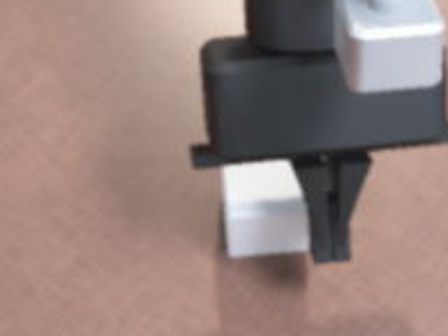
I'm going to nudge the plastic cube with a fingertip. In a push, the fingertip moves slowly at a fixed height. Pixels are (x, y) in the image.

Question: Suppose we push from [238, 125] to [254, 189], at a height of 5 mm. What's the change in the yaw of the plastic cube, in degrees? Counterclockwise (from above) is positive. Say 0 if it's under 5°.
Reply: 0
